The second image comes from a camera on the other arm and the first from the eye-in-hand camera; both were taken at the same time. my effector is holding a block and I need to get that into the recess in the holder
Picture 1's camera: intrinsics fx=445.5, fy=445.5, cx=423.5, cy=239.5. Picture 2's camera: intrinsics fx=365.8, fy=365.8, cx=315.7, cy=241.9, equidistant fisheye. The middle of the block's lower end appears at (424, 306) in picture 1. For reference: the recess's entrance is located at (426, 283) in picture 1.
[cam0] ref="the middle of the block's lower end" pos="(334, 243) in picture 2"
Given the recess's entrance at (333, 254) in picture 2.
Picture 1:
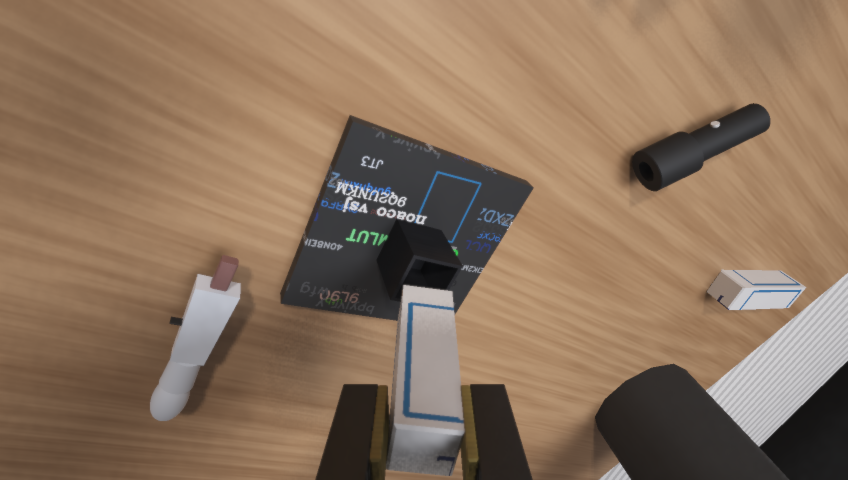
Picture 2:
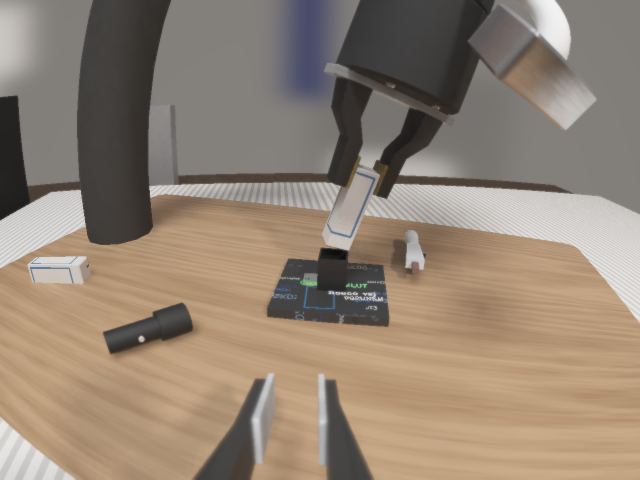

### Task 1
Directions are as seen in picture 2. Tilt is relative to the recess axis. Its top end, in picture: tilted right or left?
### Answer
right
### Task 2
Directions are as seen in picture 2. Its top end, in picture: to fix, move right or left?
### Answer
left
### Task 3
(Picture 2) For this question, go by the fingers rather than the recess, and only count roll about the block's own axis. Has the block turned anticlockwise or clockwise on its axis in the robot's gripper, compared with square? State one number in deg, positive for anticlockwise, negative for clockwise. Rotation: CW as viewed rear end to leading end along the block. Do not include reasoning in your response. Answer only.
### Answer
-9
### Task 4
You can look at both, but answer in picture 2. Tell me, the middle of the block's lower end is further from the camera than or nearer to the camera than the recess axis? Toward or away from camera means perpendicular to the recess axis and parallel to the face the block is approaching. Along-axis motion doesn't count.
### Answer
Further
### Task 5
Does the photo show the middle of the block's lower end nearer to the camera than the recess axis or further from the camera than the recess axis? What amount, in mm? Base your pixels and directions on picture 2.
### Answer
Further, 5.8 mm
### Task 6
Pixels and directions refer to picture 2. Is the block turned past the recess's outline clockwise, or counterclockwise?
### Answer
counterclockwise
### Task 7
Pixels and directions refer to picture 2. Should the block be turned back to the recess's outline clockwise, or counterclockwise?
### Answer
clockwise
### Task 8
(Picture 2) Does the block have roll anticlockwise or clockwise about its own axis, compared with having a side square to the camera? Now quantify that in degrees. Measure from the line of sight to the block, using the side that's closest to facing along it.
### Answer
Anticlockwise, 21°
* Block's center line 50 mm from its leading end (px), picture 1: (424, 434)
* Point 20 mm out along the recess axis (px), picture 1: (446, 324)
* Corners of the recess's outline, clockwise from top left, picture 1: (415, 258), (458, 268), (436, 305), (394, 297)
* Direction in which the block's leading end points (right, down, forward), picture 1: [0.00, -0.48, 0.88]
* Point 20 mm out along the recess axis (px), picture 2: (335, 225)
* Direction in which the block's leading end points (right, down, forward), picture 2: [-0.34, 0.87, 0.36]
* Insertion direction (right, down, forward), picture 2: [-0.03, 0.92, 0.38]
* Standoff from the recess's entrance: 5.4 mm
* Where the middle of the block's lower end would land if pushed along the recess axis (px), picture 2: (334, 250)
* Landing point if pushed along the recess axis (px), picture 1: (419, 295)
